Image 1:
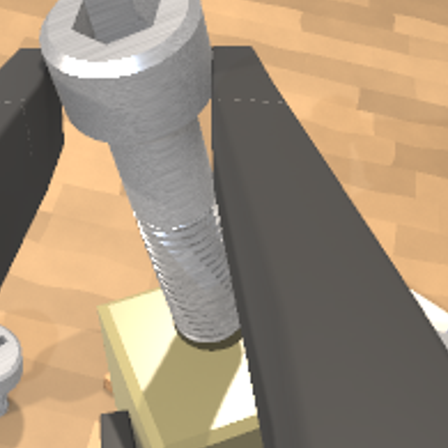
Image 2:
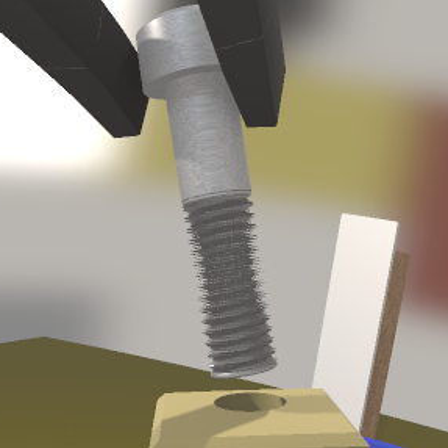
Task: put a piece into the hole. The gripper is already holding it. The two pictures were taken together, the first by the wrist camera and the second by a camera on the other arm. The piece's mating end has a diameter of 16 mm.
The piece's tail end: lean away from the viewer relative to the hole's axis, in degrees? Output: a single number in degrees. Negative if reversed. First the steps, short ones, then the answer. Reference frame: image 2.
If it were straight, the piece would be seen about 77° from end-on
It's seen about 81° from end-on
Its tail end leans 81 - 77 = 4° away from the viewer, so its leading end points toward the viewer
Answer: 4
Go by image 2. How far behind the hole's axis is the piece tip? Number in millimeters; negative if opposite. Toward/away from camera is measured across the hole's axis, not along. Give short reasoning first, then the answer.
Image 2: leading end at (244, 371), hole at (250, 401)
Image 1: leading end at (210, 312), hole at (211, 317)
Let g be the gap along the axis, d the offset away from image 2's camera, and s the offset to the right in image 2
s ≈ -1.3 mm
In image 2 it looks 6.9 mm out along the axis: 0.96 g + 0.26 d = 6.9
In image 1 it looks 1.1 mm out along the axis: 0.53 g + 0.82 d + 0.24 s = 1.1
Solving: g = 8.1 mm, d = -3.5 mm
Answer: -3.5
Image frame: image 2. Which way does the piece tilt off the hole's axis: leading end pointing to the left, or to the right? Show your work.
Leading end at (244, 371)
50 mm back along its center line: (209, 153)
If it were straight, that would be at (246, 148)
The difference has a component of 36.5 px to the left
At about 4.65 px/mm, that's 36.5 / 4.65 = 7.8 mm
Its tail end leans asin(7.8 / 50) = 9° that way, so its leading end points to the right
Answer: Right
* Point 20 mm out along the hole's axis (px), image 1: (211, 266)
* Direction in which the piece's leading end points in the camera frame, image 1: [0.17, 0.73, 0.66]
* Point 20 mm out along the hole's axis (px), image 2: (250, 317)
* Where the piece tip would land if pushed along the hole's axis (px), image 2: (244, 405)
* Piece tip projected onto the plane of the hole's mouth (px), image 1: (210, 332)
